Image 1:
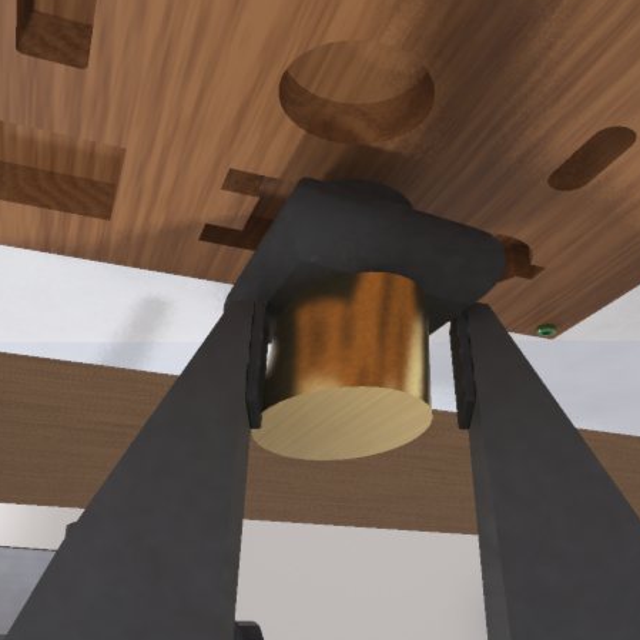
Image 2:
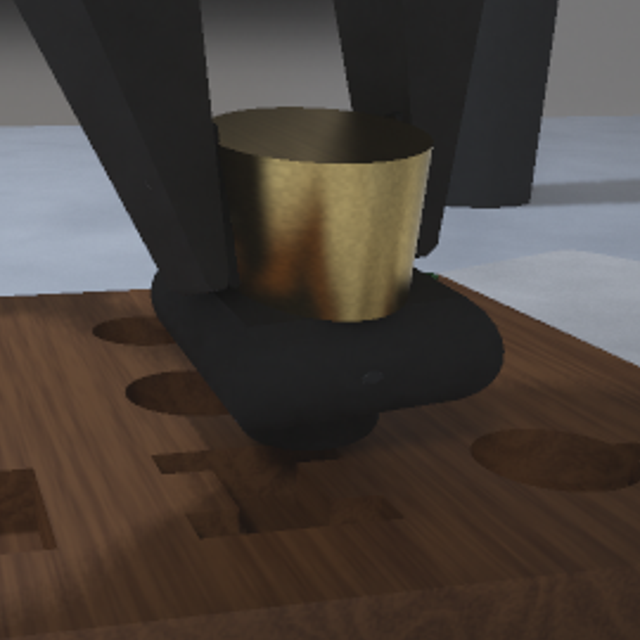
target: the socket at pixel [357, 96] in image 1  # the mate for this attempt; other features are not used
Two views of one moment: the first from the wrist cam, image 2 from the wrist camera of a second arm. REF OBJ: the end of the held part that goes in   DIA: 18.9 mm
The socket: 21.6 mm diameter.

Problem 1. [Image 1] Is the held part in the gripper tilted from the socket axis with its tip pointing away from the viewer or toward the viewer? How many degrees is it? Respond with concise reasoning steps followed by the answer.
If it were straight, the held part would be seen about 58° from end-on
It's seen about 59° from end-on
Its rear end leans 59 - 58 = 1° away from the viewer, so its tip points toward the viewer
Final answer: 1° toward
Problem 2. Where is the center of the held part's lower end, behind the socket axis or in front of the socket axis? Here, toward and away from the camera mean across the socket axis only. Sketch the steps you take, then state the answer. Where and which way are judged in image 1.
Image 1: tip at (359, 210), socket at (357, 96)
Image 2: tip at (307, 421), socket at (195, 391)
Let g be the gap along the axis, d the offset away from image 1's camera, and s the offset to the right in image 1
s ≈ 0.4 mm
In image 1 it looks 17.7 mm out along the axis: 0.77 g + 0.63 d = 17.7
In image 2 it looks -3.6 mm out along the axis: 0.95 g - 0.26 d + 0.2 s = -3.6
Solving: g = 2.9 mm, d = 24.6 mm
Final answer: Behind
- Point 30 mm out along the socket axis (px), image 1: (356, 293)
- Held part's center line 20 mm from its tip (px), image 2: (307, 276)
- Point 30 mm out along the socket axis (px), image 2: (199, 191)
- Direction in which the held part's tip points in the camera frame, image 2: [0.07, 0.89, 0.45]
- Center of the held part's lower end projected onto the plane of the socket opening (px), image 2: (305, 440)
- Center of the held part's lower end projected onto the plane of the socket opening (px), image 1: (359, 195)
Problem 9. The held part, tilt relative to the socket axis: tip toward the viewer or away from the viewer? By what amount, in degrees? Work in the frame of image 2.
4° away
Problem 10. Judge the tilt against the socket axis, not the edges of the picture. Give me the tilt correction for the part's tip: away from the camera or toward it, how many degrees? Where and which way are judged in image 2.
Toward the camera, 4°
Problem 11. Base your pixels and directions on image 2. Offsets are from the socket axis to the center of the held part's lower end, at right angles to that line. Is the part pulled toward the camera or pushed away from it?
pulled
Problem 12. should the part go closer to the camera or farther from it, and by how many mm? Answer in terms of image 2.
farther from the camera, 18.5 mm
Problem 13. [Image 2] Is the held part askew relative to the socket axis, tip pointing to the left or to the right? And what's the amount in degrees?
4° right
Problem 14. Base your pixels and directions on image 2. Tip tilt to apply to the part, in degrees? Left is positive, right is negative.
+4°
